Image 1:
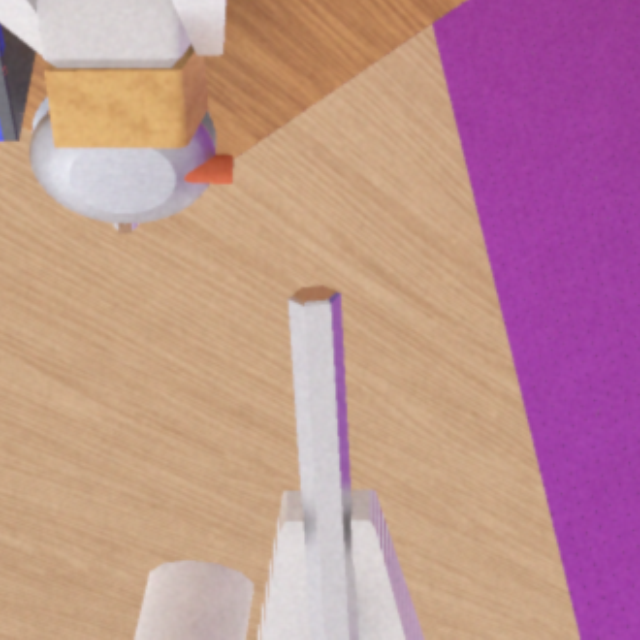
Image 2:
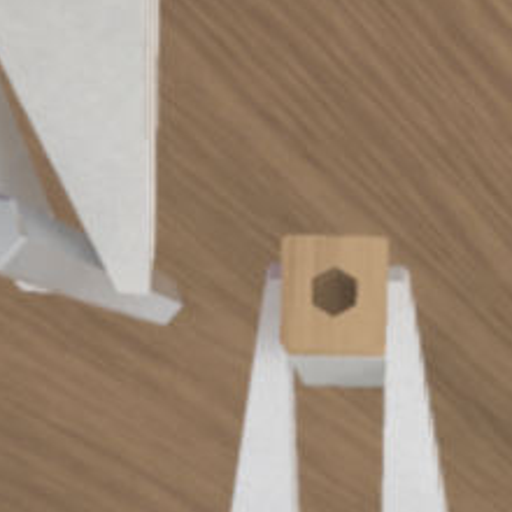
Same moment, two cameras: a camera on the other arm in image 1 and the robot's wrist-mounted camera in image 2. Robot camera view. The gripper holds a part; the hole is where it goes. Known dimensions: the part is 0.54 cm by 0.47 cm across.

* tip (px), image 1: (314, 293)
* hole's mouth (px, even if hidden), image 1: (135, 126)
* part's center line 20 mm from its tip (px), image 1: (324, 466)
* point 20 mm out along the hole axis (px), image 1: (152, 303)
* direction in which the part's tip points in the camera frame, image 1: [-0.03, -0.96, -0.27]
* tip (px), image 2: (157, 300)
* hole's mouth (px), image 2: (334, 291)
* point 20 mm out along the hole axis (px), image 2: (326, 255)
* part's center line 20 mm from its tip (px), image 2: (108, 280)
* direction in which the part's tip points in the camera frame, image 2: [0.00, -0.01, 1.00]
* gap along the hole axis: 16.6 mm
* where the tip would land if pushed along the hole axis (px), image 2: (183, 325)
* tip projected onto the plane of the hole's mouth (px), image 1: (309, 139)
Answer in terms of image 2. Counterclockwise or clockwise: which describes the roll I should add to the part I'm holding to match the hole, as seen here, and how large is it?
Clockwise, 20.2°.
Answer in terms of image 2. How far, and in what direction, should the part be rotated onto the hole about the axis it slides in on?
20.2 degrees clockwise
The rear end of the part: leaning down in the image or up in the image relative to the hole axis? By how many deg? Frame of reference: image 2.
down, 5.2°
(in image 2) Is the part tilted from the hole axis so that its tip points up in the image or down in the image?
up
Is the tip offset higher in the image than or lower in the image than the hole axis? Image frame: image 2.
lower
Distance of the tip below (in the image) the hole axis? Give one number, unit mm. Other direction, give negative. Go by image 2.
+4.1
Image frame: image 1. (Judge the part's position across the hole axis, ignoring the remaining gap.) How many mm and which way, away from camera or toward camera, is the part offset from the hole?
7.3 mm toward the camera.
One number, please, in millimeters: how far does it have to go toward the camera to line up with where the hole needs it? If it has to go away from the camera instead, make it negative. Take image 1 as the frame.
-7.3 mm
